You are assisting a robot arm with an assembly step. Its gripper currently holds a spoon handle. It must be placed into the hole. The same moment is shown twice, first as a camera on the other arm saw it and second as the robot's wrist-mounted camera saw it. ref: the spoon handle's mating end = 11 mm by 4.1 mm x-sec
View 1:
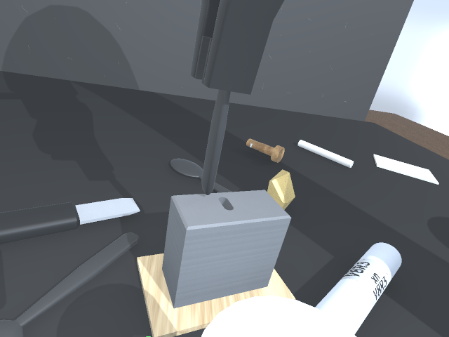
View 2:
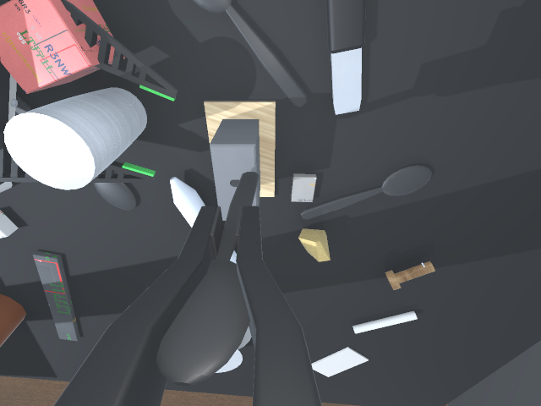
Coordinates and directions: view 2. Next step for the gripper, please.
Swing the spoon handle's tail end 5° right, pivoting on its leading end. Move the spoon handle 7 mm left and 10 mm farther from the camera. Then push it straight in.
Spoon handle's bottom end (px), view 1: (206, 191)
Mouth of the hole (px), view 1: (225, 203)
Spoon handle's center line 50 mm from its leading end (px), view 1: (223, 99)
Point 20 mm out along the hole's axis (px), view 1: (233, 169)
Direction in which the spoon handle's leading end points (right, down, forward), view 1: [-0.18, 0.84, 0.51]
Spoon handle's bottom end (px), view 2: (251, 173)
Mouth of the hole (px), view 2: (239, 183)
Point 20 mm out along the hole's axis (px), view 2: (235, 200)
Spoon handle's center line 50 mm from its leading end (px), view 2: (235, 220)
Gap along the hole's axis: 3 mm
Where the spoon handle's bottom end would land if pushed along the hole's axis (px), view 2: (251, 171)
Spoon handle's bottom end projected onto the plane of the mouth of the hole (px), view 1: (205, 195)
